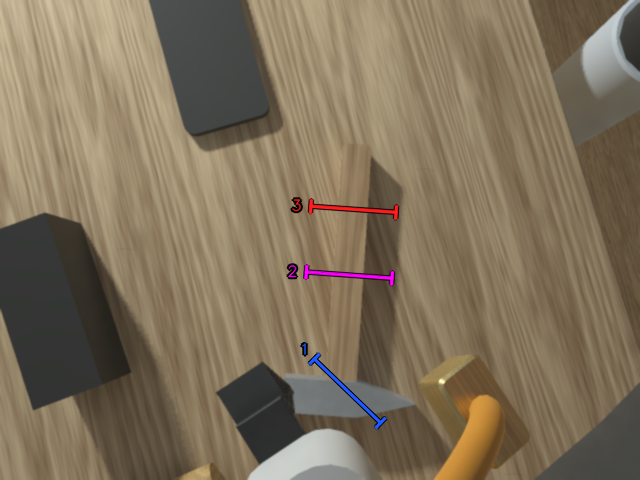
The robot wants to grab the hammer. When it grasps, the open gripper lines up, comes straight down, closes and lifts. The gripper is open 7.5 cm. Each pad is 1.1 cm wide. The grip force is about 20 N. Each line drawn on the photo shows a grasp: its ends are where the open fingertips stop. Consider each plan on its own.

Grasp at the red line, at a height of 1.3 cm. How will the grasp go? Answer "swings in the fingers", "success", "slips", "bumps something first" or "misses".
swings in the fingers

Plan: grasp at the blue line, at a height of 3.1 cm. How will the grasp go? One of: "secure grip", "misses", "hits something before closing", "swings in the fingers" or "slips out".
misses
